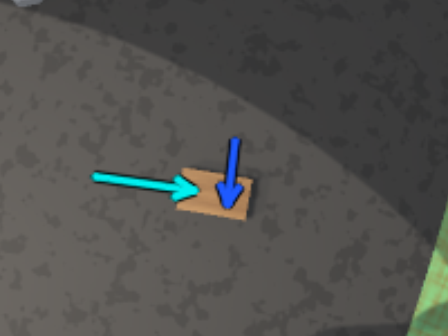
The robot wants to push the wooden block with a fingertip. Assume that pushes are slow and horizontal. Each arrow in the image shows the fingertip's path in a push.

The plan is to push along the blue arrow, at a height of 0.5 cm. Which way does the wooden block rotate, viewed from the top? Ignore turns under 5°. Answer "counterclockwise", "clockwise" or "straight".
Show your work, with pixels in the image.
The push goes from (235, 140) to (227, 204).
In the image, it goes mostly down.
The center of mass is at (213, 194).
The push's line passes right of the center of mass.
Pushing down, right of the center of mass, turns it clockwise.
Answer: clockwise
